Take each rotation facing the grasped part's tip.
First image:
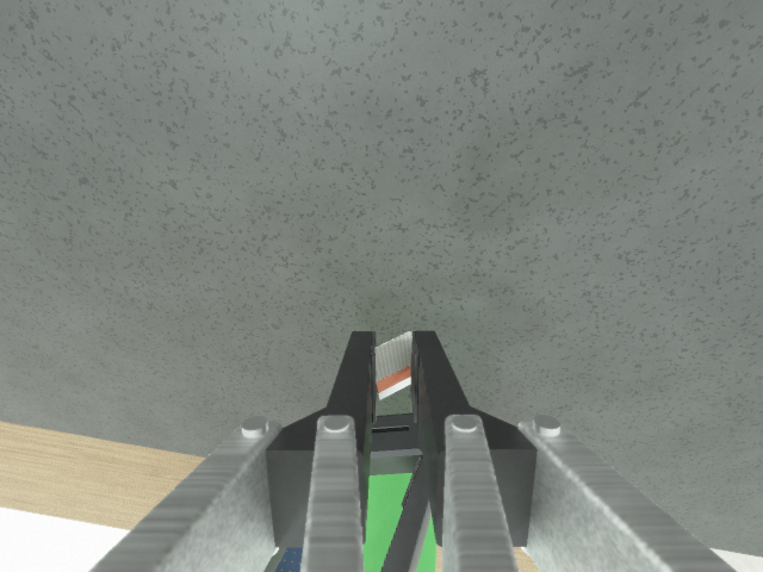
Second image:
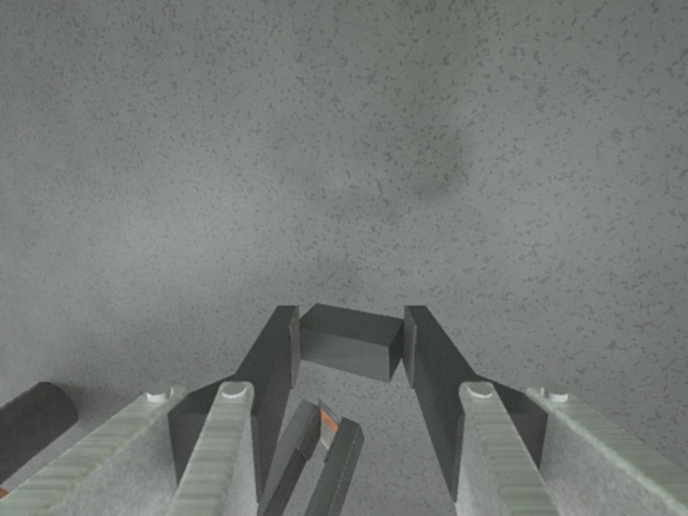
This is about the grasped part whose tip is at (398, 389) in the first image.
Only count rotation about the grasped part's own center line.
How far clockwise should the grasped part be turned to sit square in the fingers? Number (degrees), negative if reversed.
-27
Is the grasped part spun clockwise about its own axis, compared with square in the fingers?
Yes
